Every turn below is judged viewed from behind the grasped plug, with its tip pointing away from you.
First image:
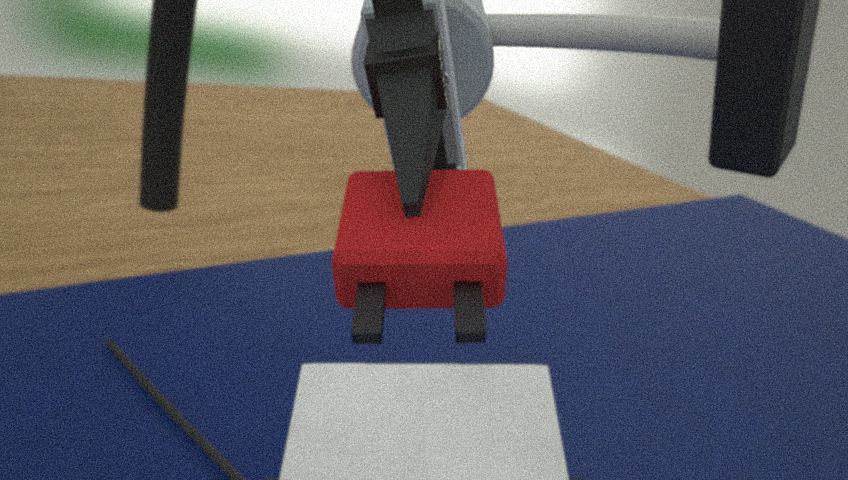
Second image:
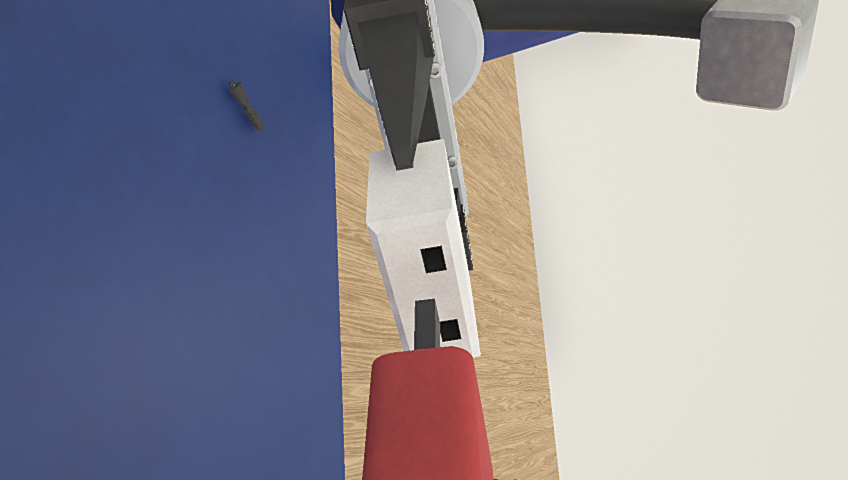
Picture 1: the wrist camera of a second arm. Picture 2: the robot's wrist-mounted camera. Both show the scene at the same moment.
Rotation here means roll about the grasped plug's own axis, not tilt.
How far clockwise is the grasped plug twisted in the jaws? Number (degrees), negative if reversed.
-8
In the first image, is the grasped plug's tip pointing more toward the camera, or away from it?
toward
